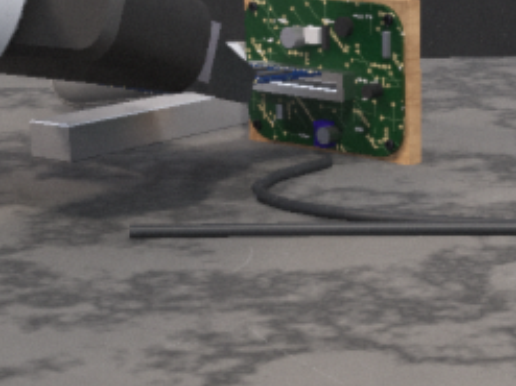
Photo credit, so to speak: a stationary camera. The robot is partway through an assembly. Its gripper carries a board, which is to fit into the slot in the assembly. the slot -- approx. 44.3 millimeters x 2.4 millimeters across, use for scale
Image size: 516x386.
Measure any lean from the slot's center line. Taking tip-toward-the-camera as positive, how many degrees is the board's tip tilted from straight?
6 degrees
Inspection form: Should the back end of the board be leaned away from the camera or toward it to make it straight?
The back end should be leaned 6° toward the camera.
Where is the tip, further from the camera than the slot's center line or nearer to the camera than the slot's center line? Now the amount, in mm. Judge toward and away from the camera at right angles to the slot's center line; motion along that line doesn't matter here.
3 mm nearer
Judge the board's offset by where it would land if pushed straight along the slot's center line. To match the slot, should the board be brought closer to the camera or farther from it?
Farther
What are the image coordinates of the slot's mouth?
[291, 81]
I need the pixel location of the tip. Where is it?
[284, 69]
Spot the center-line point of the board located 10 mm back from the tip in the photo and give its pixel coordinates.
[263, 71]
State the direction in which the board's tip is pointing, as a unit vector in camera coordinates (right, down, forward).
[0.67, -0.19, 0.72]
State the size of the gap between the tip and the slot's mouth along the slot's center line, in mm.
6
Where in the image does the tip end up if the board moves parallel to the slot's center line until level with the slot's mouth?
[294, 67]
